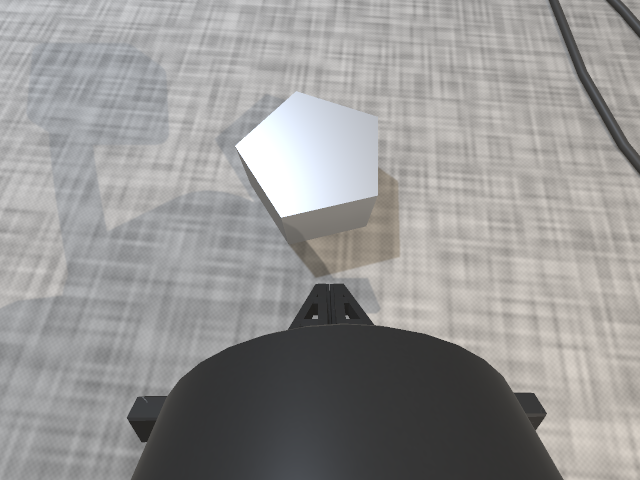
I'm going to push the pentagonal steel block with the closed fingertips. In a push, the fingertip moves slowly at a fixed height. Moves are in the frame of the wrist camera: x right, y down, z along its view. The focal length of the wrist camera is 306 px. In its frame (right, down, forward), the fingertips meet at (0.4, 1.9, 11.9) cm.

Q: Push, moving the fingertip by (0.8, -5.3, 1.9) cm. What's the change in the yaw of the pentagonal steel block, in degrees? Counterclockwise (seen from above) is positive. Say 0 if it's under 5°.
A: 21

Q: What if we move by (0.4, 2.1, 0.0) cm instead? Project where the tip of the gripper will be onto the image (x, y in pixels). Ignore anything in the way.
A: (339, 341)
